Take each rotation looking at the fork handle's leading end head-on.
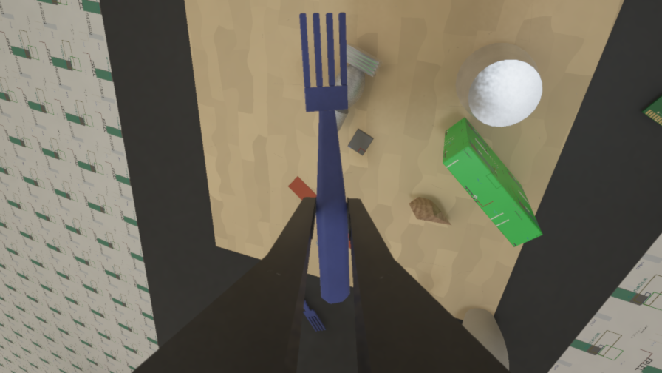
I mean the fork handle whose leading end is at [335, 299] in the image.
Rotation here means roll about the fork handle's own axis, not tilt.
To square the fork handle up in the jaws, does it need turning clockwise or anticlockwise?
anticlockwise
